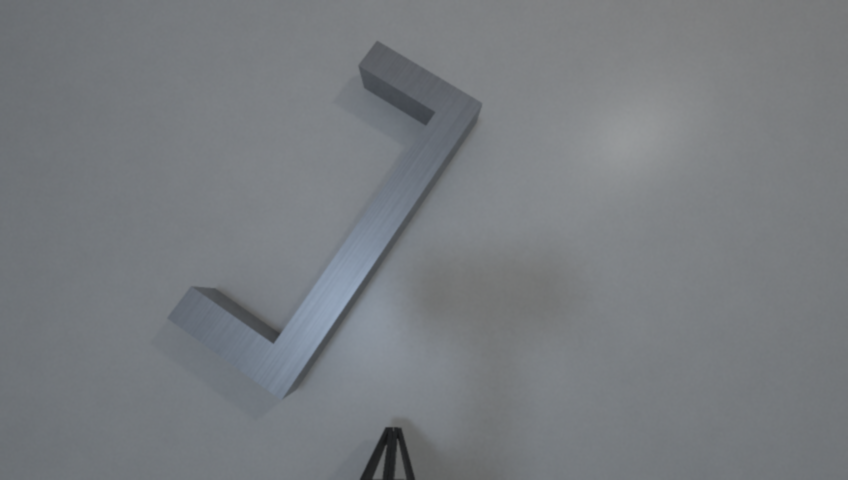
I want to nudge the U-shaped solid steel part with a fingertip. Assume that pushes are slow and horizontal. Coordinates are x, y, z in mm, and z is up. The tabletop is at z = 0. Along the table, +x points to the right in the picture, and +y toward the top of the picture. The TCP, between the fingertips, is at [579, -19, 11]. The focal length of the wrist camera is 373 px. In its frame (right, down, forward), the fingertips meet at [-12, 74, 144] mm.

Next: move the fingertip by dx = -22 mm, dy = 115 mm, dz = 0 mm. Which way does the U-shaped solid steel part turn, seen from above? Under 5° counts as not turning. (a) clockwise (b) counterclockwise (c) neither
c
